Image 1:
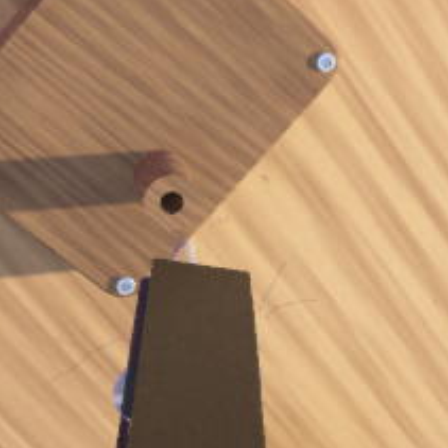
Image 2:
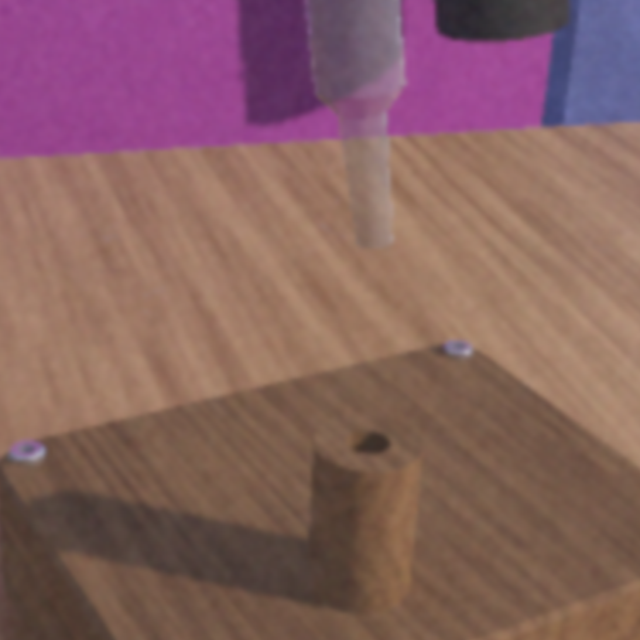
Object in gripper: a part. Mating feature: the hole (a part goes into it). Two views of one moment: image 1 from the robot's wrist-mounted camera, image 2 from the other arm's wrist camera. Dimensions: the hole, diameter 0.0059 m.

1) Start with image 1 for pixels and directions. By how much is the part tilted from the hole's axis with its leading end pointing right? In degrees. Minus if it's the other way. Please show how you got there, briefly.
Leading end at (183,245)
10 mm back along its center line: (182,262)
If it were straight, that would be at (190,262)
The difference has a component of 7.1 px left
At about 4.67 px/mm, that's 7.1 / 4.67 = 1.5 mm
Its rear end leans asin(1.5 / 10) = 9° that way, so its leading end points right
Final answer: 9

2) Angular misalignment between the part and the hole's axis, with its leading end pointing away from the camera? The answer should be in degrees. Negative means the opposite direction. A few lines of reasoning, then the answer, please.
Leading end at (183,245)
10 mm back along its center line: (182,262)
If it were straight, that would be at (190,262)
The difference has a component of 2.8 px toward the camera
At about 4.28 px/mm, that's 2.8 / 4.28 = 0.7 mm
Its rear end leans asin(0.7 / 10) = 4° that way, so its leading end points away from the camera
Final answer: 4
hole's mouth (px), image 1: (171,202)
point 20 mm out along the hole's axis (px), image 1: (183,230)
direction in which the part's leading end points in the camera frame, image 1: [-0.02, -0.28, 0.96]
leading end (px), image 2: (374,242)
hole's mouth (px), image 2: (368,442)
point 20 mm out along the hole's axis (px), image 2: (379,306)
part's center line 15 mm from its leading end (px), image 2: (363,123)
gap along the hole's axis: 28.6 mm
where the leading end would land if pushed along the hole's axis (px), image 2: (359,442)
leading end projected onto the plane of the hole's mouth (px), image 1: (167,204)

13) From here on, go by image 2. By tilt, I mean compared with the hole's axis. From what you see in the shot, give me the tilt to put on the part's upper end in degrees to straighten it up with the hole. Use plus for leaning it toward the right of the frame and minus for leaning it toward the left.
9°

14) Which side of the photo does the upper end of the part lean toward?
The left.

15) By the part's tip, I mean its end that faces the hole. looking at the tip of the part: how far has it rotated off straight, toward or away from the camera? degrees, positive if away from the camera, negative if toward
-3°

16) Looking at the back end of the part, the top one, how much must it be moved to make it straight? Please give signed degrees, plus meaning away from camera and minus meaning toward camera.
-3°
